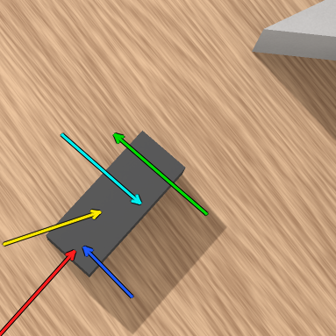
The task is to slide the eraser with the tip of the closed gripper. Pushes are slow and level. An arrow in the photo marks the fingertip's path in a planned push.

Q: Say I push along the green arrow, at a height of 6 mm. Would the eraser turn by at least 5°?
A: Yes
